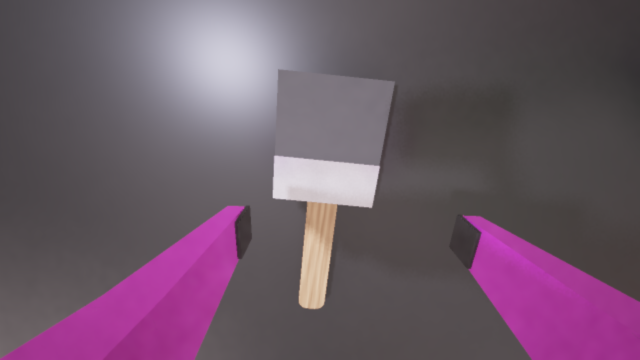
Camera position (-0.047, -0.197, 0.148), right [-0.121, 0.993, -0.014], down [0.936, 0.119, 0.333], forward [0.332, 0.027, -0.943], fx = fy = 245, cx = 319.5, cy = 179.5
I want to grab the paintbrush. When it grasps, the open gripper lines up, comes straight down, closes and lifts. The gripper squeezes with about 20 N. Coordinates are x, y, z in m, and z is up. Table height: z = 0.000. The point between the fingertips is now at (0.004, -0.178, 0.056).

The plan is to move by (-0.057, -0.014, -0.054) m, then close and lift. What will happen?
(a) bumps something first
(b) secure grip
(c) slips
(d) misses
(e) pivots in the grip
b

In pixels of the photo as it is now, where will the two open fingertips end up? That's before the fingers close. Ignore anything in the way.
(255, 79) and (410, 85)
